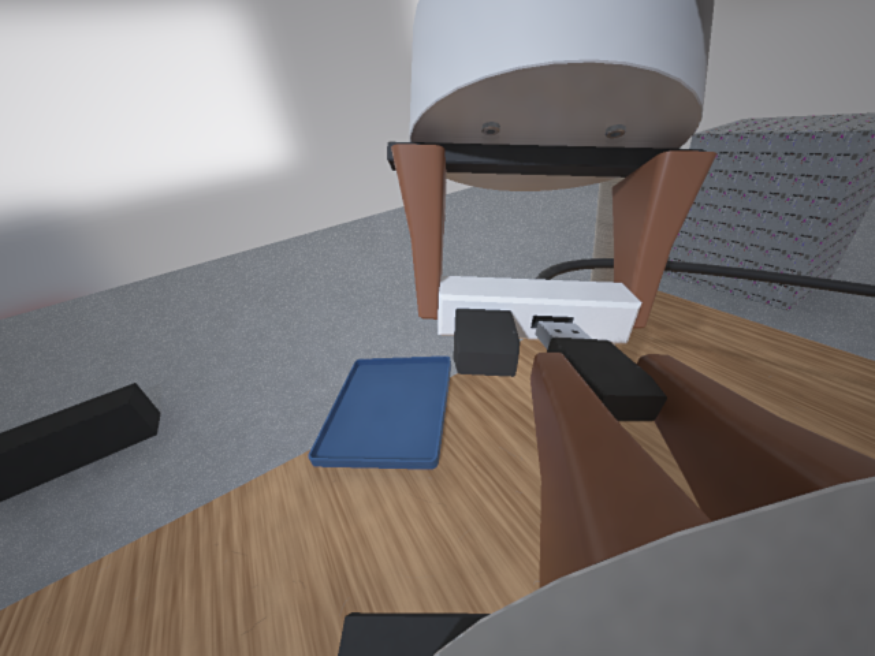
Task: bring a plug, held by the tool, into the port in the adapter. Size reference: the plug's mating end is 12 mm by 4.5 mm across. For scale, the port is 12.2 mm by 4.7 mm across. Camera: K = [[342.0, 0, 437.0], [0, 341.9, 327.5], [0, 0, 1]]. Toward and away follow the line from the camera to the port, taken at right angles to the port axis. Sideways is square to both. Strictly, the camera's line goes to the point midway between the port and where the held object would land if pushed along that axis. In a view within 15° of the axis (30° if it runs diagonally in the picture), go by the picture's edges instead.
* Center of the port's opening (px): (552, 322)
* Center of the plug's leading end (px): (555, 328)
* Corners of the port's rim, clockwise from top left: (532, 315), (574, 317), (570, 330), (530, 328)
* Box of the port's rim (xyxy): [530, 315, 574, 330]
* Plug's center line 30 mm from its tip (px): (617, 394)
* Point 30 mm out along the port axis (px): (582, 388)
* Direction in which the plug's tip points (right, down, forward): [-0.15, -0.47, 0.87]
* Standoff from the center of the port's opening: 4 mm
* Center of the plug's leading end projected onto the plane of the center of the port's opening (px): (552, 322)
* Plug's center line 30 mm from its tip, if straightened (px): (587, 399)

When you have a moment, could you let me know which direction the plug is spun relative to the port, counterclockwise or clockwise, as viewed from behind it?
Clockwise

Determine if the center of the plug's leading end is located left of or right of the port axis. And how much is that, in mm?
0 mm

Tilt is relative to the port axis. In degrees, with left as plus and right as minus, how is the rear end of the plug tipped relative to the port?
-11°

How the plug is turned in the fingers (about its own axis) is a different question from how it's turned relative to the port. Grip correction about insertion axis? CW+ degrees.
-7°

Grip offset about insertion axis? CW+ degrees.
+7°
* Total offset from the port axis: 0 mm
